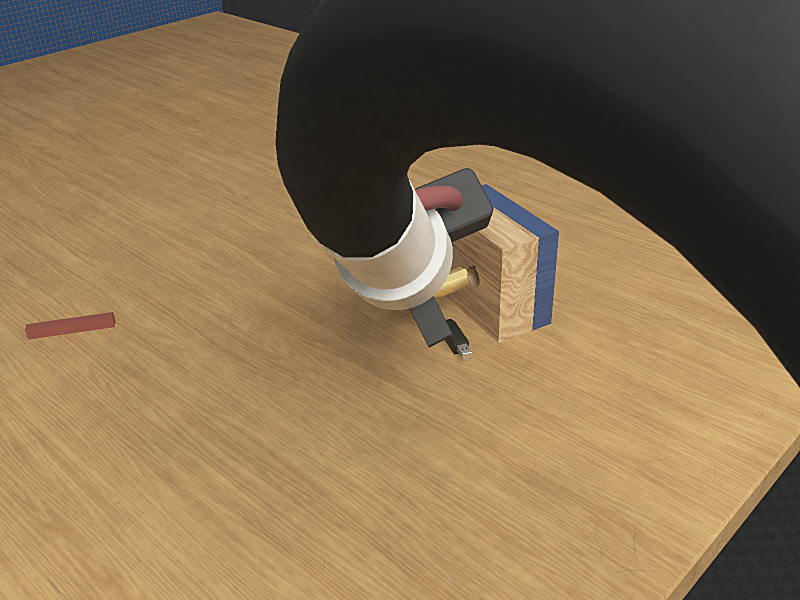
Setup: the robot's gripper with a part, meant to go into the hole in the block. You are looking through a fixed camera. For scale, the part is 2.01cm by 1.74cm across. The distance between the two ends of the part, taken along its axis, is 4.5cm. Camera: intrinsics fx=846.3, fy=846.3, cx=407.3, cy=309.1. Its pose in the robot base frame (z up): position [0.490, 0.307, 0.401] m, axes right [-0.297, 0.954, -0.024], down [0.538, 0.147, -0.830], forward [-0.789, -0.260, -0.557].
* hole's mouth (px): (473, 276)
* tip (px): (464, 276)
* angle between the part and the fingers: 67°
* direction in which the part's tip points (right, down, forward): [0.88, -0.35, 0.31]
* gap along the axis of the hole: 0.67 cm
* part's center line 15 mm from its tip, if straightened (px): (448, 281)
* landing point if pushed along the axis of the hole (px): (471, 274)

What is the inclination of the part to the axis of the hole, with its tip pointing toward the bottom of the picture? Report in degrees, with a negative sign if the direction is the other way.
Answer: -3

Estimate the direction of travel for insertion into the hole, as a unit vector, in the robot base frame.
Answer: [-0.73, 0.68, 0.00]

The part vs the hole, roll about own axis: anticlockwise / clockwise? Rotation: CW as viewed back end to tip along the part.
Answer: clockwise

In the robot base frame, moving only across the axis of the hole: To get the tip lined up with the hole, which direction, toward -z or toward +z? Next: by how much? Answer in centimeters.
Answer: -z, 0.08 cm

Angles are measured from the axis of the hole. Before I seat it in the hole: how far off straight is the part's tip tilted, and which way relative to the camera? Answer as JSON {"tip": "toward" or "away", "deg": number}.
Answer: {"tip": "toward", "deg": 5}

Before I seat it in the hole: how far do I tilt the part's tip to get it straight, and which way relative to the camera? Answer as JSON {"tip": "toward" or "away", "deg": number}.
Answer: {"tip": "away", "deg": 5}

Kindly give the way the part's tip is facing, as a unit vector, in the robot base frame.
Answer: [-0.70, 0.71, 0.10]

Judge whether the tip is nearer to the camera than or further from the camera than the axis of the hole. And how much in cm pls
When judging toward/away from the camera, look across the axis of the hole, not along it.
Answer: further, 0.24 cm

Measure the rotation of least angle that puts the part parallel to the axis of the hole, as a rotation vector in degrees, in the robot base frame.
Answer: [-4, -4, 3]
